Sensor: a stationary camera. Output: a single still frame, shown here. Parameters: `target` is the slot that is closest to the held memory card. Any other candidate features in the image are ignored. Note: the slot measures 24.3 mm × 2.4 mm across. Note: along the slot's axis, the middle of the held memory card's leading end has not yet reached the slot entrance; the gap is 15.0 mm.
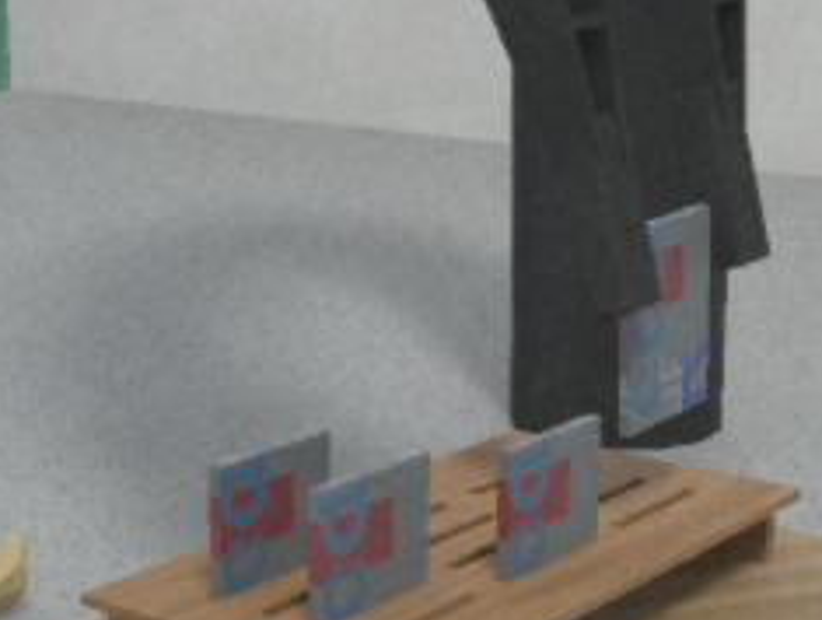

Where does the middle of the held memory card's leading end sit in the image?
(663, 417)
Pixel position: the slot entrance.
(653, 506)
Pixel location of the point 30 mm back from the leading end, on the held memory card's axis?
(666, 230)
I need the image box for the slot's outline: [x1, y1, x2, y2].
[607, 487, 697, 527]
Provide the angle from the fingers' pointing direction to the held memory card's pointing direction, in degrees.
13.7 degrees
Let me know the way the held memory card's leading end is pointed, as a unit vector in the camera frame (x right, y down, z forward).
[0.03, 0.96, 0.28]
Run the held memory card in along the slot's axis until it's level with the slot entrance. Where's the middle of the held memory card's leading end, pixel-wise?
(660, 508)
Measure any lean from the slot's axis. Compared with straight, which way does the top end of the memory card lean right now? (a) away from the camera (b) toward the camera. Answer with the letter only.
b
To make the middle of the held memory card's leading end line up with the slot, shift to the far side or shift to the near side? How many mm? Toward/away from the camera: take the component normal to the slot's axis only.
Far side, 0.5 mm
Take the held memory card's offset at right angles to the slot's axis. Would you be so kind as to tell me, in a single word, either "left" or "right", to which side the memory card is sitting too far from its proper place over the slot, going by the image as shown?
right
